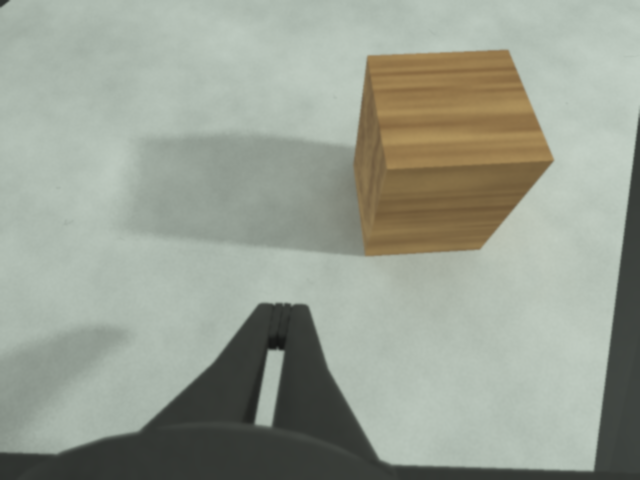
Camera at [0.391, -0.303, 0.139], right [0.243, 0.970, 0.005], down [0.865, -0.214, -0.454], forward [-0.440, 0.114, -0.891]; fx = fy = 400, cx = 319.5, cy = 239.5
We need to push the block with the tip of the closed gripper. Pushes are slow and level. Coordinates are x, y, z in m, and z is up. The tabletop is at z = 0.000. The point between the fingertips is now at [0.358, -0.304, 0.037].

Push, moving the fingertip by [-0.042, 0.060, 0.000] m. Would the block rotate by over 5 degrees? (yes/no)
no
